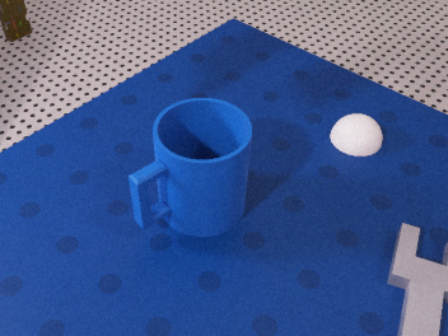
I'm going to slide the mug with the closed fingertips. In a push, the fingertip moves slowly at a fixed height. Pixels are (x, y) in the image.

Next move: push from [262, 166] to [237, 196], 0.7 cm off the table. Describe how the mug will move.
It slides, and turns clockwise by about 20° (seen from above).
